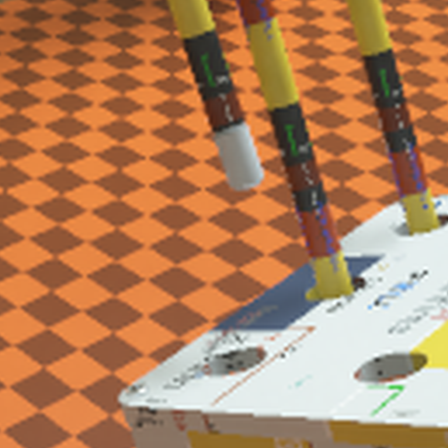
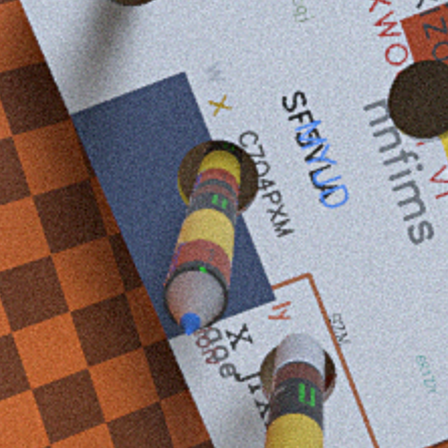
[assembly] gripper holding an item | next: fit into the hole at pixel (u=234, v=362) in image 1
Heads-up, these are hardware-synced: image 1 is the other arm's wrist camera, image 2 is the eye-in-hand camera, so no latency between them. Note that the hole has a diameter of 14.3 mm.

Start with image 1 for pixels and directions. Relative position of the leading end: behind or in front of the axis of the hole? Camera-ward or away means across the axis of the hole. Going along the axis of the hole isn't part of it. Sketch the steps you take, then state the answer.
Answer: Image 1: leading end at [248, 186], hole at [234, 362]
Image 2: leading end at [300, 354], hole at [297, 376]
Let g be the gap along the axis, d the offset away from image 1's camera, and s the offset to the right in image 1
s ≈ 13.4 mm
In image 1 it looks 34.5 mm out along the axis: 0.94 g + 0.34 d - 0.01 s = 34.5
In image 2 it looks 0.7 mm across the axis (right is positive): -0.85 d + 0.53 s = 0.7
Solving: g = 34.1 mm, d = 7.5 mm
So: Behind
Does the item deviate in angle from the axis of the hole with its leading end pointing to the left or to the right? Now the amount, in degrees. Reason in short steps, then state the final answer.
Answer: Leading end at [248, 186]
30 mm back along its center line: [204, 52]
If it were straight, that would be at [209, 51]
The difference has a component of 5.1 px to the left
At about 4.87 px/mm, that's 5.1 / 4.87 = 1.0 mm
Its back end leans asin(1.0 / 30) = 2° that way, so its leading end points to the right
So: Right, 2°
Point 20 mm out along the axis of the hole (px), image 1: [208, 275]
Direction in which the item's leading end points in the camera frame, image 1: [0.33, 0.93, 0.16]
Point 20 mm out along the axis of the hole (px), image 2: [301, 415]
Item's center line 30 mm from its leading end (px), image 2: [295, 428]
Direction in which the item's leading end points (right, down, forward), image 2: [-0.02, -0.29, 0.96]
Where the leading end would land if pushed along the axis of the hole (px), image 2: [294, 296]
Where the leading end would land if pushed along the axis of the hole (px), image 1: [291, 333]
